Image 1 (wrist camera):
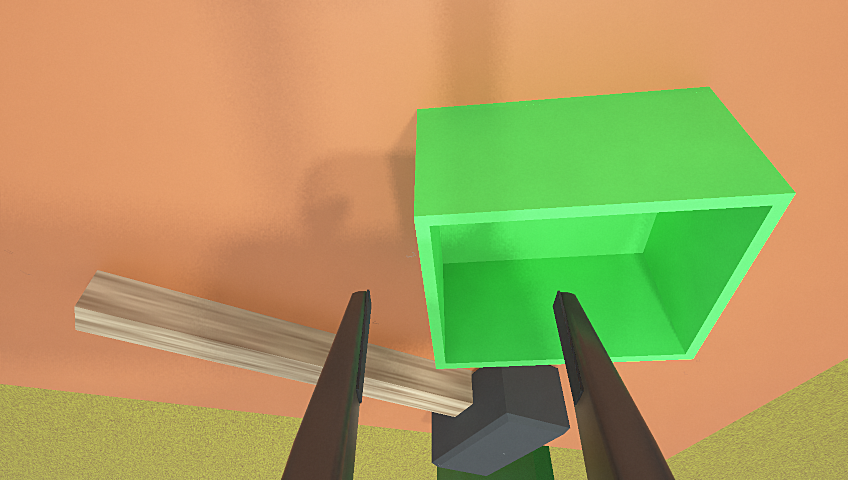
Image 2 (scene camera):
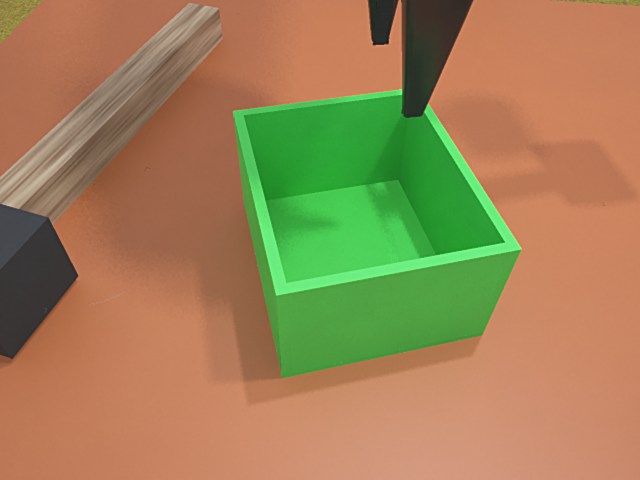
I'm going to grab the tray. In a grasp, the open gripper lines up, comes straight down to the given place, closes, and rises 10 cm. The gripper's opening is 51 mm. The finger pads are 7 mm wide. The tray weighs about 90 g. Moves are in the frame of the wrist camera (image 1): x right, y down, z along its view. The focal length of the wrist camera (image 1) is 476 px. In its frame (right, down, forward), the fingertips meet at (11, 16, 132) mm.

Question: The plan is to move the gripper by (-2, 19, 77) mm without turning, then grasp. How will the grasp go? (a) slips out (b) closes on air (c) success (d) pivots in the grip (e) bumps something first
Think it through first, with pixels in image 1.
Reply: Open fingertips: (385, 318) and (501, 319)
Their height above the table: 31 mm
Way in: a finger hits the tray at (509, 365).
Answer: e
